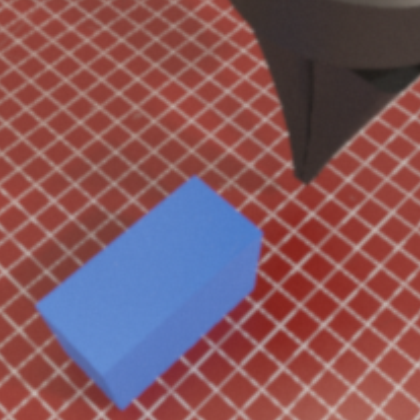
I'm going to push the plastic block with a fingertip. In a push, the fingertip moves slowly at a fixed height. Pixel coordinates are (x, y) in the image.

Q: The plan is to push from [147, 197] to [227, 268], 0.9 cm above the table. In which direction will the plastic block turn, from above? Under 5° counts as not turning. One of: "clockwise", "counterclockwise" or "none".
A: clockwise
